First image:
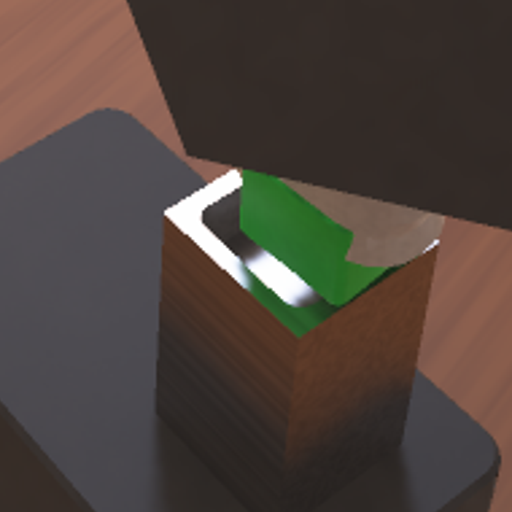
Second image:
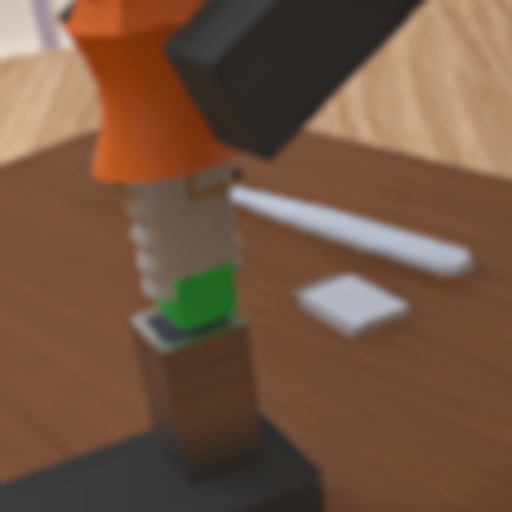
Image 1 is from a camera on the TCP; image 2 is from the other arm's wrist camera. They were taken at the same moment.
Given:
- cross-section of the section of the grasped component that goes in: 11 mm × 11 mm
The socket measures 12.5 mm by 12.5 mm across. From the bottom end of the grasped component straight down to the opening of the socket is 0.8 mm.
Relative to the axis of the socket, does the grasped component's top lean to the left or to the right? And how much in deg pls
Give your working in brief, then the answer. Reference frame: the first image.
Tip at (331, 233)
10 mm back along its center line: (339, 150)
If it were straight, that would be at (342, 147)
The difference has a component of 3.2 px to the left
At about 13.21 px/mm, that's 3.2 / 13.21 = 0.2 mm
Its top leans asin(0.2 / 10) = 1° that way, so its tip points to the right
Answer: 1° left

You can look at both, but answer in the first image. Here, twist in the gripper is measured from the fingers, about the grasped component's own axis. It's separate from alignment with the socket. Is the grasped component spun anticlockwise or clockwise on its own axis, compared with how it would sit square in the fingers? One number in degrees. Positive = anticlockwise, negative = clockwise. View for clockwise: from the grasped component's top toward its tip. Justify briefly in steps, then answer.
Across its tip, its midline runs from (283, 196) to (381, 273)
Square in the fingers, that would run from (278, 200) to (386, 268)
So it's rolled about 7° clockwise
Answer: -7

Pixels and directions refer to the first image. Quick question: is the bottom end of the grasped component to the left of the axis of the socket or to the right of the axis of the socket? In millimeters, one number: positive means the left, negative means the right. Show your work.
Tip at (331, 233), socket at (299, 227)
Gap along the axis ≈ 0.8 mm
Pushed straight in, it lands at (330, 240)
Its miss has a component of 32.3 px to the right
Scale that way ≈ 12.54 px/mm
Offset = 32.3 / 12.54 = 2.6 mm
Answer: -2.6

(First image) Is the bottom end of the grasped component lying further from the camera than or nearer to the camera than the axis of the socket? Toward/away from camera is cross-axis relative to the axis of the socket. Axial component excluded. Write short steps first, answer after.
The first image: tip at (331, 233), socket at (299, 227)
The second image: tip at (197, 309), socket at (187, 320)
Let g be the gap along the axis, d the offset away from the first image's camera, and s the offset to the right in the first image
s ≈ 2.6 mm
In the first image it looks -0.1 mm out along the axis: 0.67 g + 0.75 d - 0.01 s = -0.1
In the second image it looks 2.1 mm across the axis (right is positive): -0.85 d + 0.53 s = 2.1
Solving: g = 0.8 mm, d = -0.8 mm
Answer: Nearer

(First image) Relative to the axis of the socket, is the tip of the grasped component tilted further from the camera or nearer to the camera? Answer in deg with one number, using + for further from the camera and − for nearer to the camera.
2

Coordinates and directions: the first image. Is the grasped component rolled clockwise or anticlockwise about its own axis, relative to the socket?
Anticlockwise
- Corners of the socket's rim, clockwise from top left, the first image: (191, 215), (300, 148), (410, 239), (298, 314)
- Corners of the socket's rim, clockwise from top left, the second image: (140, 318), (205, 297), (235, 322), (167, 345)
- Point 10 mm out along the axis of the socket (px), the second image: (177, 265)
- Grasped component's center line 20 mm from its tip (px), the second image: (180, 197)
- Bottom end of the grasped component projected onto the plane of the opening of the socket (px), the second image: (198, 314)
